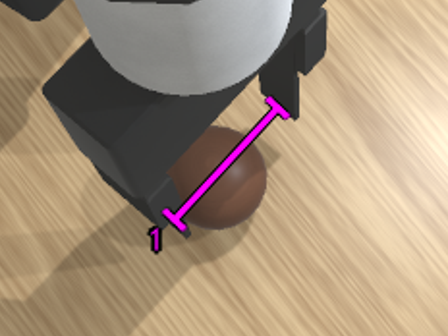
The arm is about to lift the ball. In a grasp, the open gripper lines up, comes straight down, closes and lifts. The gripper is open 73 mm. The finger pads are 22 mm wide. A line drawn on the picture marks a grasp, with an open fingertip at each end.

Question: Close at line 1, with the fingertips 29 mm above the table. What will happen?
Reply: It's held firmly, and lifts cleanly.
